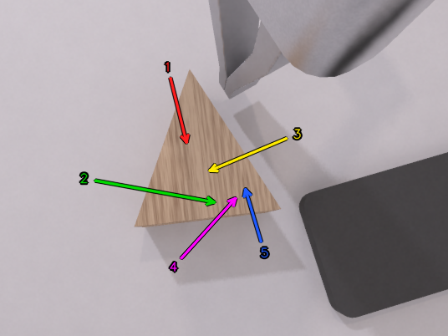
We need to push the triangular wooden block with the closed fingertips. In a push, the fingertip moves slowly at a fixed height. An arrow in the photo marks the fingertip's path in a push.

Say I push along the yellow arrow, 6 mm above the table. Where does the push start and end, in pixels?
From (286, 138) to (210, 170)

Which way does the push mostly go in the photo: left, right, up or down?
left

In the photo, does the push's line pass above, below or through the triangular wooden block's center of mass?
Through it

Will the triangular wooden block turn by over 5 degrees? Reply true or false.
false
